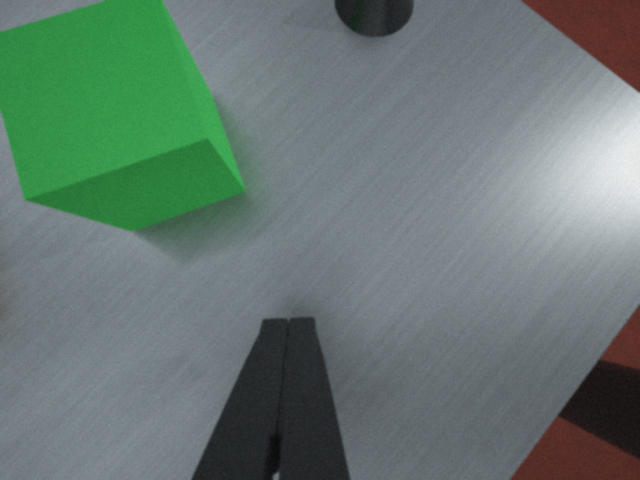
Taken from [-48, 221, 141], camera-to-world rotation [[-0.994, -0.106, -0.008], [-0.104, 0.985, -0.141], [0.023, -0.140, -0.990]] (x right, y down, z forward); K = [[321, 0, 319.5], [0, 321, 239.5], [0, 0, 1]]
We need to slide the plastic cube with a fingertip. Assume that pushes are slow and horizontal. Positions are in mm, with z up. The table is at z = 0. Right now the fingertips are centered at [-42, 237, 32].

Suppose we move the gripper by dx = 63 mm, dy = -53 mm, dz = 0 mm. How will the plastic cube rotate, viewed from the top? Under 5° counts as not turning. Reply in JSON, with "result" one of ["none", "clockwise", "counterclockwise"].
{"result": "clockwise"}
